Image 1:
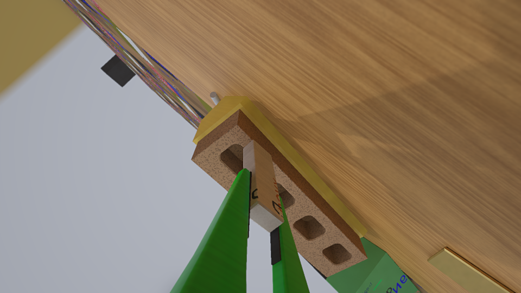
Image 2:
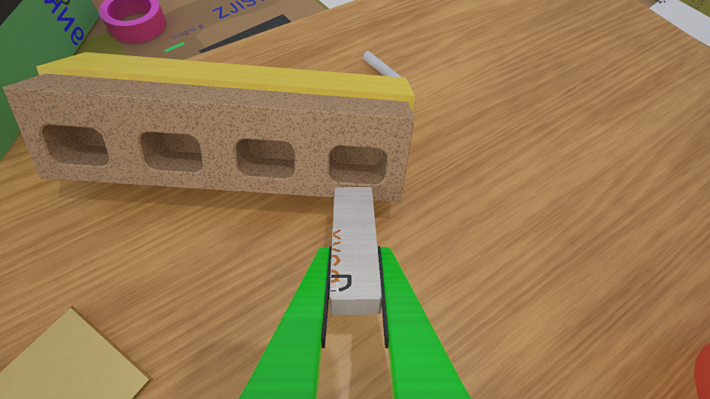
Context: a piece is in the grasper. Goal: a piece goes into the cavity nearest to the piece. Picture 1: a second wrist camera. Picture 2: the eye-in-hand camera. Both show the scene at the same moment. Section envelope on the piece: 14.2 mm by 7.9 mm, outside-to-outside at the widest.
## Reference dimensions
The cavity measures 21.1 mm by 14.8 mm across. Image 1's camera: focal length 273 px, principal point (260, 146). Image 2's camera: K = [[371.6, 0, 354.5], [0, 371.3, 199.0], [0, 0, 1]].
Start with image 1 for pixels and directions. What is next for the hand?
Tilt the piece's back end 3° left and 5° away from the camera, pivoting on its tip. Twist it 4° clockwise, as seen from its back end. Move the piece 9.0 mm left and 7.6 mm away from the camera. Then push it straight in.
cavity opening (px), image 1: (239, 161)
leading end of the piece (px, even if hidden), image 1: (257, 151)
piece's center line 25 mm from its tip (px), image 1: (259, 177)
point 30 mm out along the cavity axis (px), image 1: (235, 199)
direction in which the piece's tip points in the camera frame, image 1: [-0.06, -0.45, 0.89]
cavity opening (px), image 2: (357, 166)
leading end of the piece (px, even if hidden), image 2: (353, 194)
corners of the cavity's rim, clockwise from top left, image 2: (330, 145), (388, 150), (383, 185), (328, 182)
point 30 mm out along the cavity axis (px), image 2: (358, 210)
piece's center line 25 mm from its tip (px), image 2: (354, 238)
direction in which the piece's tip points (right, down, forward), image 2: [-0.02, -0.60, 0.80]
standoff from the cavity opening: 0.6 mm
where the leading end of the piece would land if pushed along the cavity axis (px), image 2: (353, 193)
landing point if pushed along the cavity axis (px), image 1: (257, 151)
